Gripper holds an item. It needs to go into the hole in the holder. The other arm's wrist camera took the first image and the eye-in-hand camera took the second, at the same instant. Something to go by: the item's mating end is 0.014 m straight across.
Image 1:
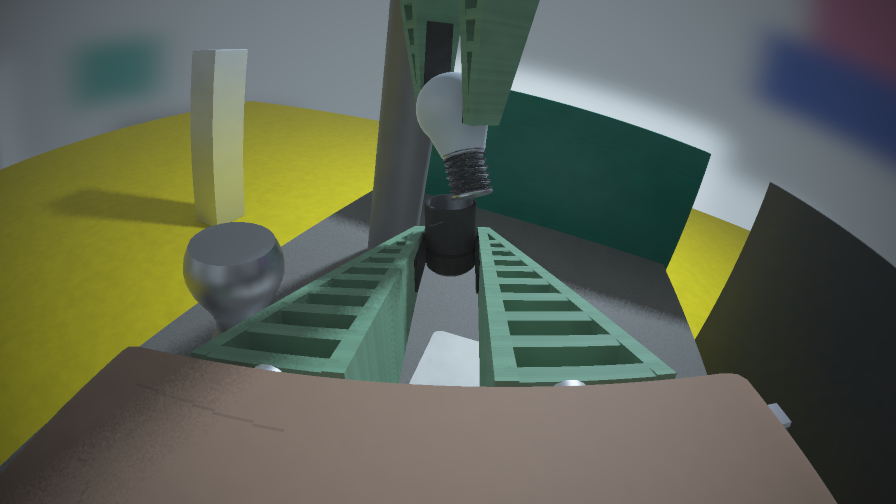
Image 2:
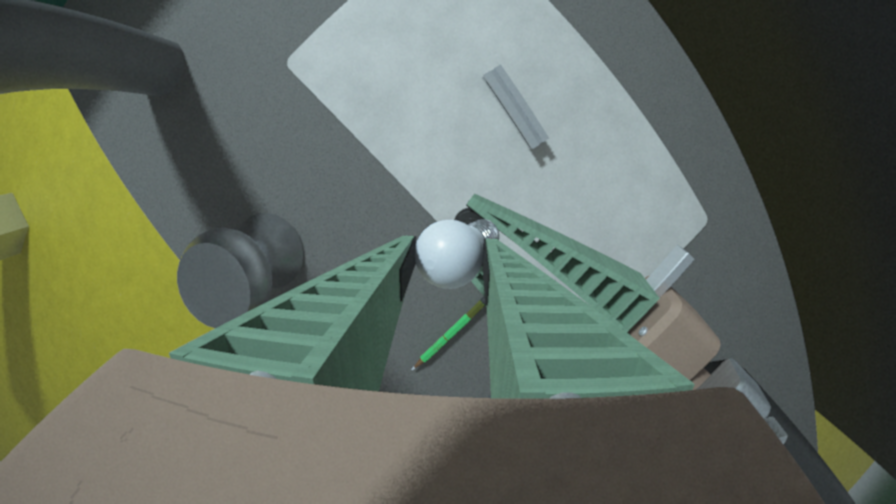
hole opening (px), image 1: (450, 201)
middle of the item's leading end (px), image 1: (472, 196)
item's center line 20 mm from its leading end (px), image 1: (459, 136)
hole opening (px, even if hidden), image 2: (470, 240)
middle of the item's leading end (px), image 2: (485, 234)
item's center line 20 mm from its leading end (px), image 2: (462, 247)
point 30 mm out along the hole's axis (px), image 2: (468, 270)
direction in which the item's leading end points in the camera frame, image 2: [0.51, -0.28, 0.81]
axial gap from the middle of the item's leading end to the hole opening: 3 mm
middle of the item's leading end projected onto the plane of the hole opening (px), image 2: (485, 232)
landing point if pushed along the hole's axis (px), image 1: (472, 205)
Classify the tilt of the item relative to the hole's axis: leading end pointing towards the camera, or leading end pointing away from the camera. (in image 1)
towards
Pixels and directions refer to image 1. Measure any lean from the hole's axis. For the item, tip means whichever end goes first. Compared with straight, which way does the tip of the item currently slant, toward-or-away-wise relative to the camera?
Toward the camera
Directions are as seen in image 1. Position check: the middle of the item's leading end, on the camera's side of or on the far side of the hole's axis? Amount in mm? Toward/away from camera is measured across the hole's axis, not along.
3 mm to the camera's side
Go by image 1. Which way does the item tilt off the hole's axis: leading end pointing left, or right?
right
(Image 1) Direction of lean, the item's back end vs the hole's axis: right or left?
left
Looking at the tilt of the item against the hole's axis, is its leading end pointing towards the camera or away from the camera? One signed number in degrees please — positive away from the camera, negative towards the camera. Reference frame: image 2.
4
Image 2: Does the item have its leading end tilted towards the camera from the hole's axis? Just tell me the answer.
no
